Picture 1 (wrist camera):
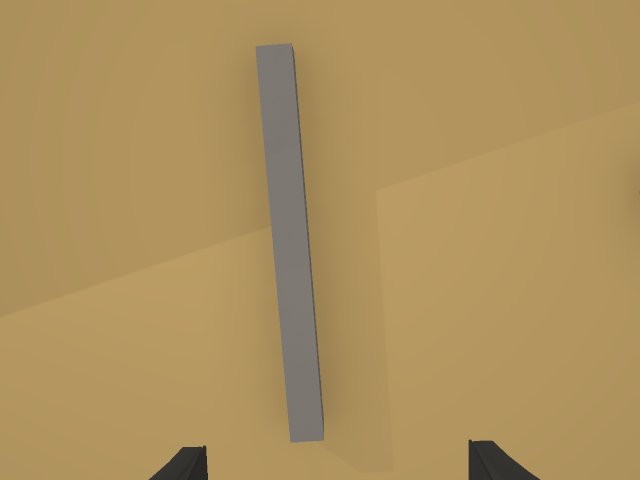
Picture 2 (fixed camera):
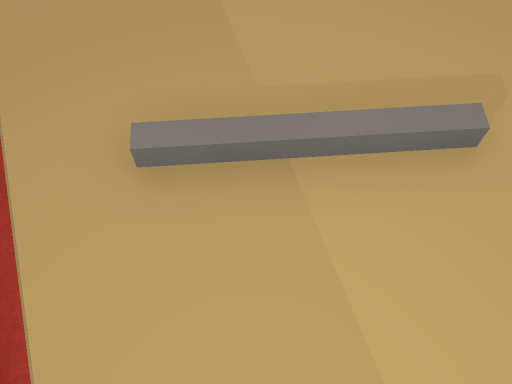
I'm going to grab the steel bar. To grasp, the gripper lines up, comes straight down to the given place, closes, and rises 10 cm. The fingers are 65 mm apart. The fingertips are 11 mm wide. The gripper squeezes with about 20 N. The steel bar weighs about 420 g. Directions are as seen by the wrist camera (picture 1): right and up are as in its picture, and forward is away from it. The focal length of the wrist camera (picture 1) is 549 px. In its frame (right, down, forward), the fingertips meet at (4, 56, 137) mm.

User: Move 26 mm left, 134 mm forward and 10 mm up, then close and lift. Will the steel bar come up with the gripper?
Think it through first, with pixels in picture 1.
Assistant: Open fingertips: (209, 333) and (341, 330)
Their height above the table: 5 mm
Way in: clear.
The fingers overlap it by 13 mm from their tips.
Width at the pads: 15 mm
Once gripped, the pads press on it head-on.
Weight: about 420 g
Center of mass: (292, 248), 42 mm horizontally from the middle of where it's gripped
The pads can hold that.
Answer: Yes
